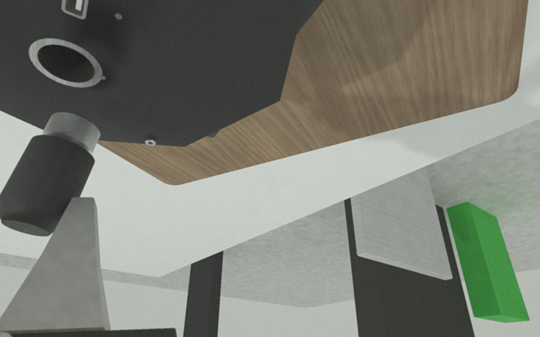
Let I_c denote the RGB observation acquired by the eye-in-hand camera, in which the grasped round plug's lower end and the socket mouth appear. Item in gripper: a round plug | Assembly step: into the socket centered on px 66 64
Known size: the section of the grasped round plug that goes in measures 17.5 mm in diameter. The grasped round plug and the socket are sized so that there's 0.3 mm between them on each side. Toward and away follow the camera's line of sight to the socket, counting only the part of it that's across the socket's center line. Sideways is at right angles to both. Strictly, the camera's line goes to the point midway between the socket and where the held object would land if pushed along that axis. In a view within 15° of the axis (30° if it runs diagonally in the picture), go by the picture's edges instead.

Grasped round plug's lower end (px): (78, 121)
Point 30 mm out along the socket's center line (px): (39, 135)
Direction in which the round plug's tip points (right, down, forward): [0.13, -0.86, 0.50]
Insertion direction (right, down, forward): [0.00, -0.87, 0.49]
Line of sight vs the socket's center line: 51°
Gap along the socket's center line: 10.9 mm
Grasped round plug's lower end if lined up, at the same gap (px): (57, 88)
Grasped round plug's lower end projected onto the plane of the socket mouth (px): (86, 99)
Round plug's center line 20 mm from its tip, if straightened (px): (63, 167)

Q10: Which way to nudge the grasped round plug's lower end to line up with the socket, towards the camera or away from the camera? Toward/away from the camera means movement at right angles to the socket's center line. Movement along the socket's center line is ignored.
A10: Towards

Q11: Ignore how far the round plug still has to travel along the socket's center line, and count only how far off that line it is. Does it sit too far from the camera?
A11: Yes.

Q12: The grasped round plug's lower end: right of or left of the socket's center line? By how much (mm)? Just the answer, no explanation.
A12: 9.5 mm right

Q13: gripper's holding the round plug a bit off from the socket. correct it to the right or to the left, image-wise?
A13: to the left

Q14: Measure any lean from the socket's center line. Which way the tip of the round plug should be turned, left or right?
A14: It should be turned to the left.

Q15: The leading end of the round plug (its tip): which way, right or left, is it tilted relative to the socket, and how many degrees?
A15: Right, 6°
